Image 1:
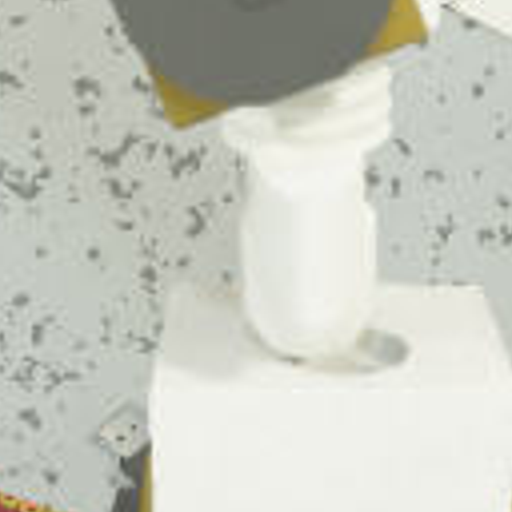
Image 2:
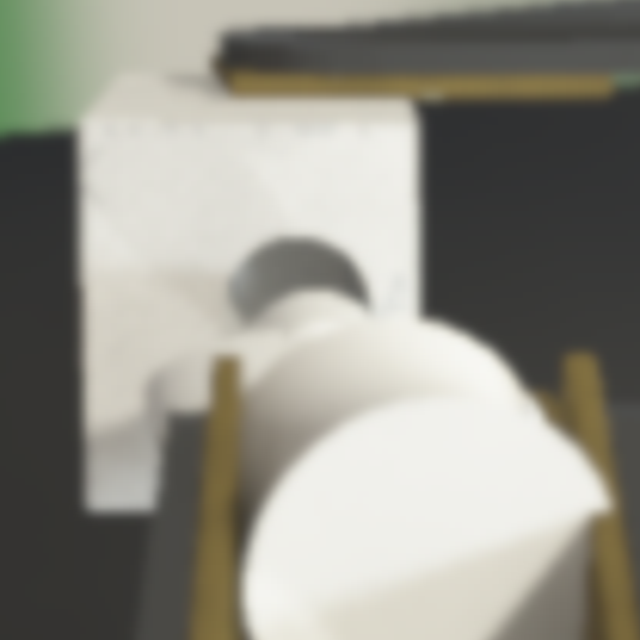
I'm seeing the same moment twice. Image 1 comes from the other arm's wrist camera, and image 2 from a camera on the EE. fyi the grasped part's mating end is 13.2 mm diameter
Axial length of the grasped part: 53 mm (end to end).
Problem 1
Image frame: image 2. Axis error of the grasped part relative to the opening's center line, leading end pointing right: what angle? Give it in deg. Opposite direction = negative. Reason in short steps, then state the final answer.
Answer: Leading end at [307, 353]
50 mm back along its center line: [424, 560]
If it were straight, that would be at [298, 541]
The difference has a component of 125.5 px right
At about 14.94 px/mm, that's 125.5 / 14.94 = 8.4 mm
Its tail end leans asin(8.4 / 50) = 10° that way, so its leading end points left
Answer: -10
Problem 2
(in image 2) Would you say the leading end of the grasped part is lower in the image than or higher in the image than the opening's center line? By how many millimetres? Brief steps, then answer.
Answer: Leading end at [307, 353], opening at [298, 307]
Gap along the axis ≈ 2.4 mm
Pushed straight in, it lands at [307, 347]
Its miss has a component of 39.6 px down in the image
Scale that way ≈ 10.76 px/mm
Offset = 39.6 / 10.76 = 3.7 mm
Answer: Lower, 3.7 mm
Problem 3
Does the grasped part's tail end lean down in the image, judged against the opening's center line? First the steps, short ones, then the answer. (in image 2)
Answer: Leading end at [307, 353]
50 mm back along its center line: [424, 560]
If it were straight, that would be at [298, 541]
The difference has a component of 22.9 px down in the image
At about 14.08 px/mm, that's 22.9 / 14.08 = 1.6 mm
Its tail end leans asin(1.6 / 50) = 2° that way, so its leading end points up in the image
Answer: Yes
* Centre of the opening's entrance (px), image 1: [345, 349]
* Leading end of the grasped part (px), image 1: [310, 331]
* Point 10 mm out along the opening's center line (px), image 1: [347, 258]
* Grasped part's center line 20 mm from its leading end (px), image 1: [306, 153]
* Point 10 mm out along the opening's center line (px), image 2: [296, 334]
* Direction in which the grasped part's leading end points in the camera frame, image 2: [-0.17, -0.16, 0.97]
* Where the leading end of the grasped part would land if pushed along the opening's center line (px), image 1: [310, 352]
